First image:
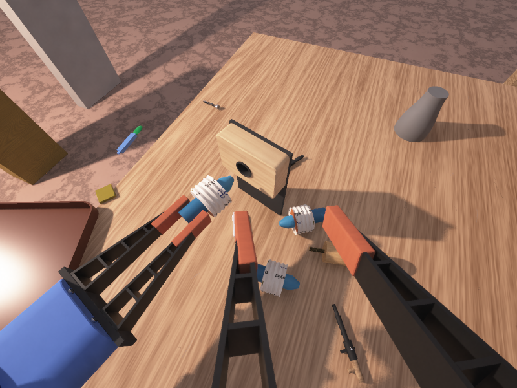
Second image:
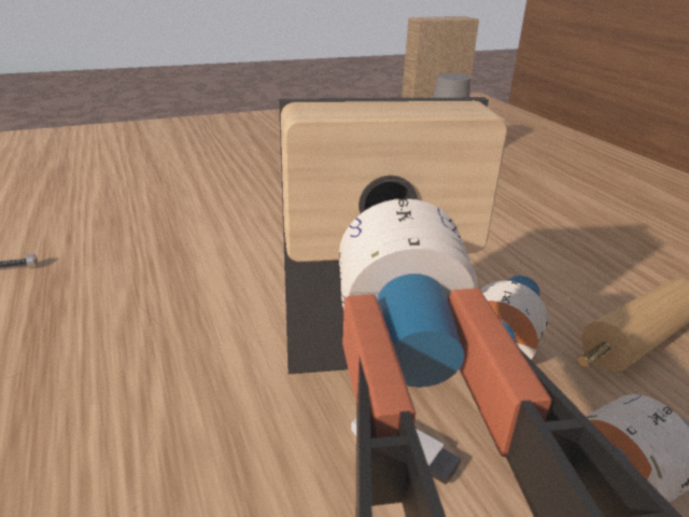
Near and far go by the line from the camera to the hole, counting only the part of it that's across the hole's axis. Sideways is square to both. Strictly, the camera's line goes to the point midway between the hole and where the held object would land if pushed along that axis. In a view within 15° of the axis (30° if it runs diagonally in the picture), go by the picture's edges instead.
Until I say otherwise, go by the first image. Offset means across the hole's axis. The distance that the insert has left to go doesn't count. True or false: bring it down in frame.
True
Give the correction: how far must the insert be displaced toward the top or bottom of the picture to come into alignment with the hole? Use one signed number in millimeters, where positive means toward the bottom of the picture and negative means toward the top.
+2.4 mm
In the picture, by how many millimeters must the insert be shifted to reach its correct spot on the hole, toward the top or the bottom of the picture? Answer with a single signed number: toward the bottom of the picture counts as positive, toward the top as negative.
+2.4 mm
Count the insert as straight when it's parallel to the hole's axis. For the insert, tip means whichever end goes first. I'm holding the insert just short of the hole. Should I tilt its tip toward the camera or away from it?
Away from the camera.
